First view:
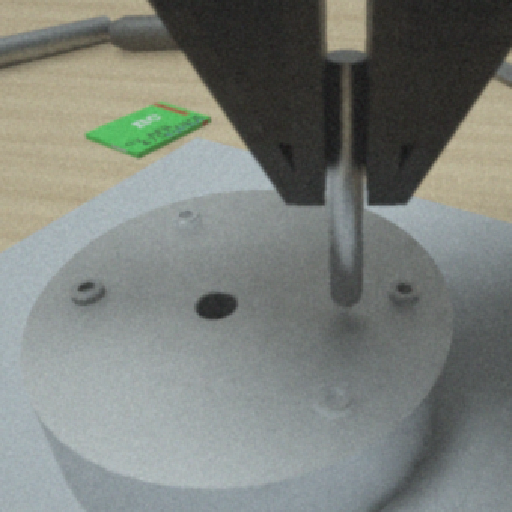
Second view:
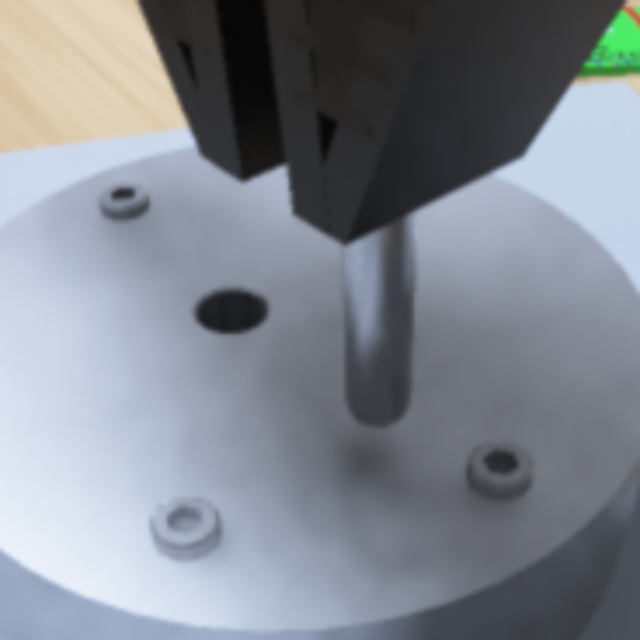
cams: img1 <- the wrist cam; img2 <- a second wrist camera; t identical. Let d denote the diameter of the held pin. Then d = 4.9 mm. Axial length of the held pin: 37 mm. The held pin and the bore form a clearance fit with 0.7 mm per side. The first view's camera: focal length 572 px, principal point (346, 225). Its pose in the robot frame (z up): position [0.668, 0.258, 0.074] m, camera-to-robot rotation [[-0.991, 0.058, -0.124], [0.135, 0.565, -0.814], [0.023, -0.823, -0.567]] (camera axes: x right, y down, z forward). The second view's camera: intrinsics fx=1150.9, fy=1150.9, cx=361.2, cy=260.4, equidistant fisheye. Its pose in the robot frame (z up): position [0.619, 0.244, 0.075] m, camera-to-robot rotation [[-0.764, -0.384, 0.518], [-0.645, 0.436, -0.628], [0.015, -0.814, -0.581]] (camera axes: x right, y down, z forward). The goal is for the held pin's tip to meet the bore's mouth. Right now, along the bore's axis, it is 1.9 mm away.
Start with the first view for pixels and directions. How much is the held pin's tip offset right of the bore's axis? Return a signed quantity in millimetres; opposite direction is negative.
19.4
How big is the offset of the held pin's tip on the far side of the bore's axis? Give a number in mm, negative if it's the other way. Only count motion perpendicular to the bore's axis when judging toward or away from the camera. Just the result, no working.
-3.8
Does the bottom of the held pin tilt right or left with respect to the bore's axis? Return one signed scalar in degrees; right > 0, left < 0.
1
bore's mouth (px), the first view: (216, 304)
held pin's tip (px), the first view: (346, 302)
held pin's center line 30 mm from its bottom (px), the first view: (346, 115)
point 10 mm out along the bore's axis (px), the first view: (209, 252)
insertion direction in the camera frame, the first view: [-0.02, 0.82, 0.57]
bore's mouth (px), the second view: (231, 309)
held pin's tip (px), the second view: (377, 419)
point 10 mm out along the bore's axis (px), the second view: (225, 212)
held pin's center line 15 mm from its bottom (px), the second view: (379, 252)
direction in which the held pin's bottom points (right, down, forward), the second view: [0.00, 0.82, 0.57]
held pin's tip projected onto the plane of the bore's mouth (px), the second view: (377, 437)
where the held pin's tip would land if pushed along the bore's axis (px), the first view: (346, 312)
